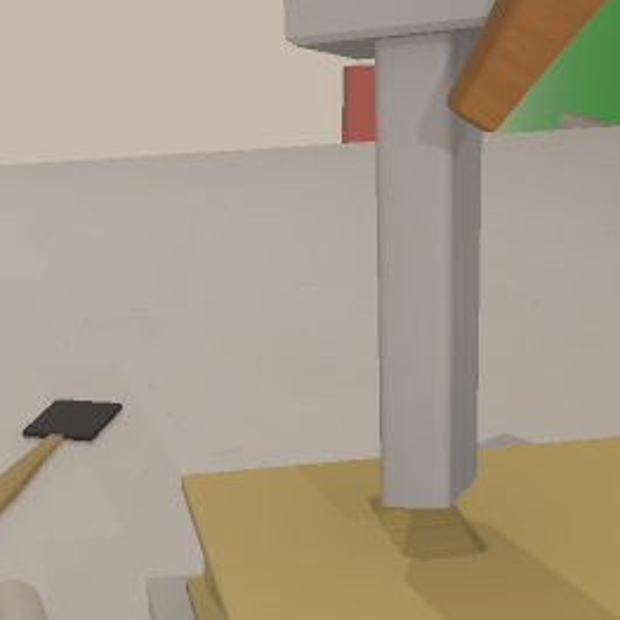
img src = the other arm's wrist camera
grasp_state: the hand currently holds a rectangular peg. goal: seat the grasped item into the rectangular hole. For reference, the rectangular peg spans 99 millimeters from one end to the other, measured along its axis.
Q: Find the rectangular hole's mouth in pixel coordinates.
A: (426, 521)
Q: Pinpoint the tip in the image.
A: (430, 490)
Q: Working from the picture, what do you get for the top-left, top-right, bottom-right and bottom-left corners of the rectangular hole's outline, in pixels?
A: (364, 493), (442, 486), (493, 551), (407, 560)
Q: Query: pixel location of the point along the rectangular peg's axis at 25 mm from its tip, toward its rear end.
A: (430, 340)
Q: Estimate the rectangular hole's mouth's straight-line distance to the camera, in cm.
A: 22.5 cm
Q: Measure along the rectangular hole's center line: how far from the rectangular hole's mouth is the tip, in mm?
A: 8 mm
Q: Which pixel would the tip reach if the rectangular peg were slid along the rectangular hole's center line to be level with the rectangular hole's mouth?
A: (427, 532)
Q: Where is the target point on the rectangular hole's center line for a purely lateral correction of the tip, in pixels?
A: (428, 479)
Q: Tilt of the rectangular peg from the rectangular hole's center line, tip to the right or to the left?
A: right
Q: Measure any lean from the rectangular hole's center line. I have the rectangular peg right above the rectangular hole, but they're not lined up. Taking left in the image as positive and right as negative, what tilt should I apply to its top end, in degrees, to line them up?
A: -4°
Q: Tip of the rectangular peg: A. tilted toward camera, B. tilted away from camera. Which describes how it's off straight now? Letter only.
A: A
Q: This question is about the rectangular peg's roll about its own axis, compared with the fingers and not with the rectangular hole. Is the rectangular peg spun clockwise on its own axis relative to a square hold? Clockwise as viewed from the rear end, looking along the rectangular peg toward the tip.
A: yes
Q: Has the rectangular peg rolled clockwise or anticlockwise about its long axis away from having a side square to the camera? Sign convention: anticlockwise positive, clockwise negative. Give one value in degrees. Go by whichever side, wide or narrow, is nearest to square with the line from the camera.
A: -13
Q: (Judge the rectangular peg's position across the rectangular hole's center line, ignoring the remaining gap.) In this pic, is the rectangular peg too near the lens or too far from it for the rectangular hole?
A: Too near
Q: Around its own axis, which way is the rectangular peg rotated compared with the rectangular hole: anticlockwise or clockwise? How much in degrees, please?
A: clockwise, 31 degrees
